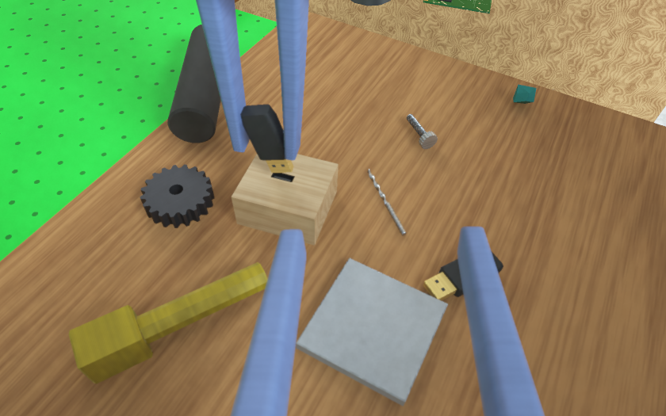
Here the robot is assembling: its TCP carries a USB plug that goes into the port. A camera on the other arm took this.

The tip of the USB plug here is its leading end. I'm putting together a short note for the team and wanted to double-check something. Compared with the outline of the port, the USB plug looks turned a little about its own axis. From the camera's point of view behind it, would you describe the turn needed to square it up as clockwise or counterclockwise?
Clockwise

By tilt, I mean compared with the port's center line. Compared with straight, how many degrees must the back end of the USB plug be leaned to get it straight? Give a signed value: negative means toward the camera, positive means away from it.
-2°

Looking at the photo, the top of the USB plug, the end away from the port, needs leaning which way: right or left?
right

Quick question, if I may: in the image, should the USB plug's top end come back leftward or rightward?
It should come back 15° rightward.
